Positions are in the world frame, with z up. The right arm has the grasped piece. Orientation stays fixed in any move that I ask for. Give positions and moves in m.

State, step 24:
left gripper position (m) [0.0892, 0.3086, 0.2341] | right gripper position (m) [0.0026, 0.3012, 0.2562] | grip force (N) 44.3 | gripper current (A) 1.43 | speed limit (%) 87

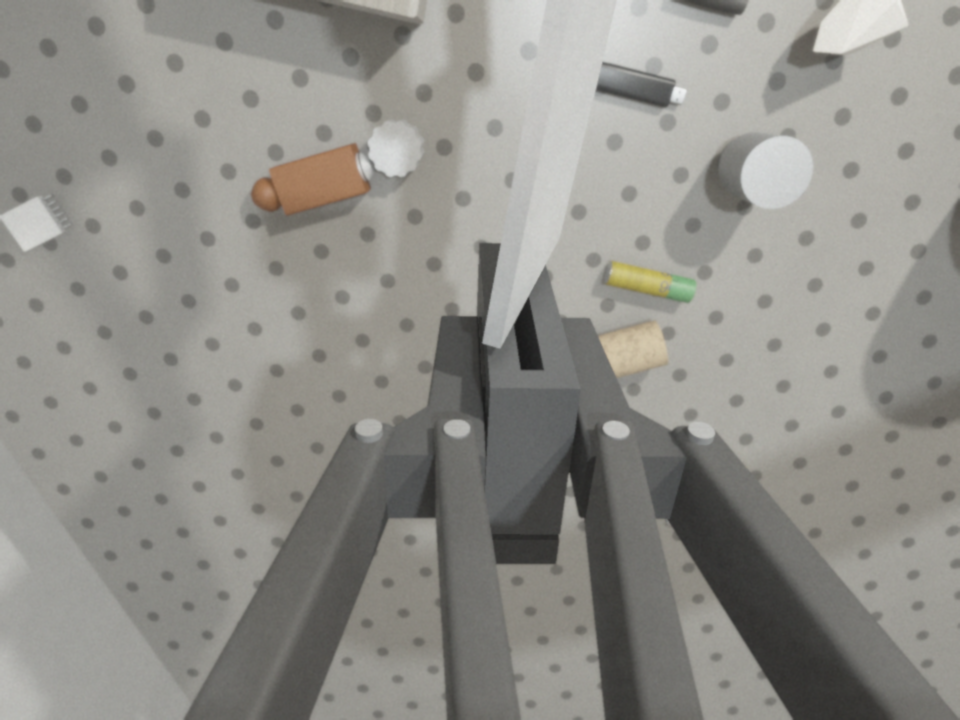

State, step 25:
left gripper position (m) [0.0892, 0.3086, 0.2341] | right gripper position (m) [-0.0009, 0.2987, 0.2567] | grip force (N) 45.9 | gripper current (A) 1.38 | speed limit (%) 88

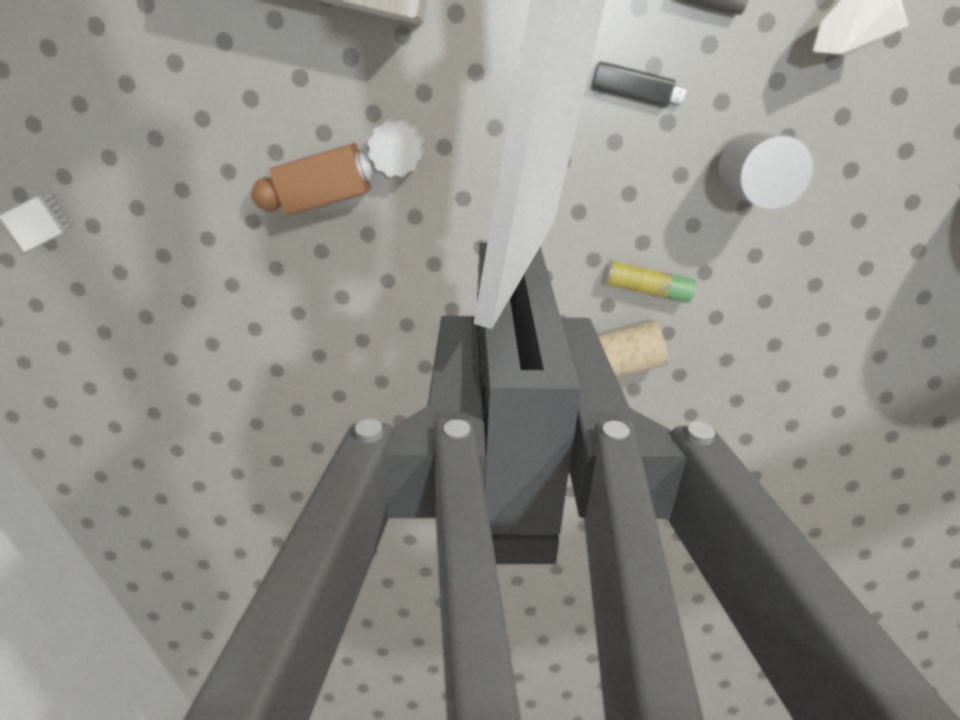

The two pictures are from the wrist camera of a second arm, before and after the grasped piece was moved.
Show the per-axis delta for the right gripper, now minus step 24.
[-0.0035, -0.0025, 0.0005]

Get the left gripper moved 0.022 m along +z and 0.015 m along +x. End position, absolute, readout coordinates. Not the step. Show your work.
Now at [0.0892, 0.3086, 0.2341]
Move by [0.0150, 0.0000, 0.0220]
x: 0.0892 + 0.0150 = 0.1042
y: 0.3086 + 0.0000 = 0.3086
z: 0.2341 + 0.0220 = 0.2561
Answer: [0.1042, 0.3086, 0.2561]

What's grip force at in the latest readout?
45.9 N
